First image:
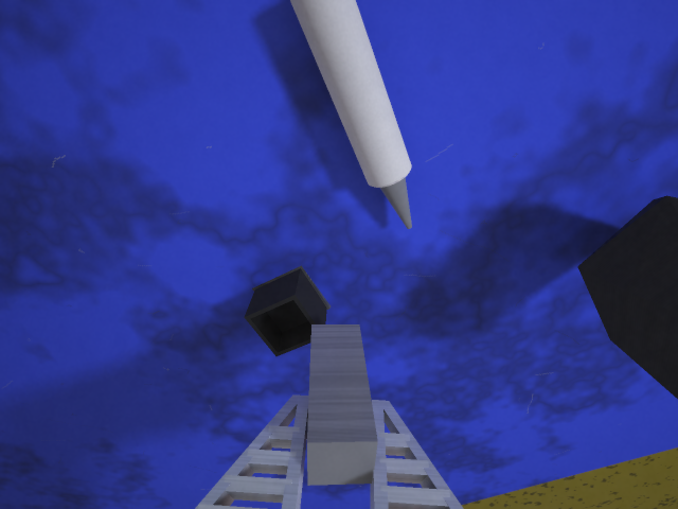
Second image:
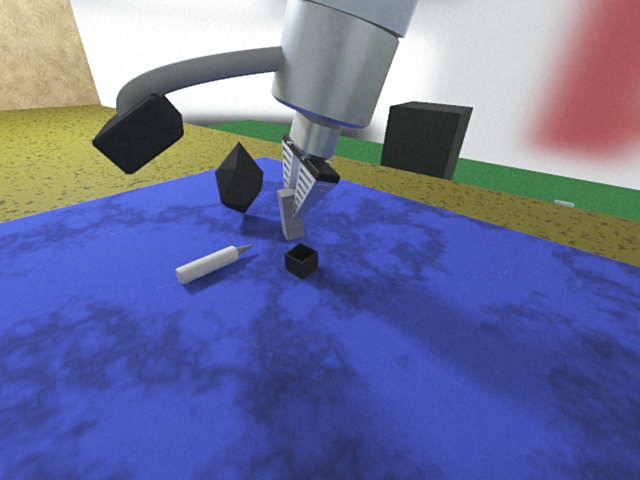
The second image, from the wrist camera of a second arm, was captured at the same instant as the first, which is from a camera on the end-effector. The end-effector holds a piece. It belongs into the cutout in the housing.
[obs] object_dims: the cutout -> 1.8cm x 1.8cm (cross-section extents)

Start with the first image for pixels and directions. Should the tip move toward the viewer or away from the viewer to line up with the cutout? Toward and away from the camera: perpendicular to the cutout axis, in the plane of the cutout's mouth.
Away
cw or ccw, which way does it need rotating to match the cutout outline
ccw
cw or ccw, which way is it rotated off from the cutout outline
cw
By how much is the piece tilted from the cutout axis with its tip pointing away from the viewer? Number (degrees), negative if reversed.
+1.8
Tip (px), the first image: (335,343)
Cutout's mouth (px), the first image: (285,327)
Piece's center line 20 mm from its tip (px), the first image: (337,390)
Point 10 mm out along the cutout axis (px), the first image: (280,347)
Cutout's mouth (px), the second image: (301,252)
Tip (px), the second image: (293,234)
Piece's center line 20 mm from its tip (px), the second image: (291,214)
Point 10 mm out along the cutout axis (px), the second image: (300,243)
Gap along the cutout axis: 8 mm
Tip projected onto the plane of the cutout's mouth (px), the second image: (294,241)
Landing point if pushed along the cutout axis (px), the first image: (335,327)
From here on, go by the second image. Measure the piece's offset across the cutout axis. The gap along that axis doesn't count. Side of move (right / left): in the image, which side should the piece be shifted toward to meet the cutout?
Right
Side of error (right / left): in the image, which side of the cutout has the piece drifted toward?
Left
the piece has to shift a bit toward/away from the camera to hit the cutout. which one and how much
toward, 17 mm
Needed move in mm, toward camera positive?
17 mm
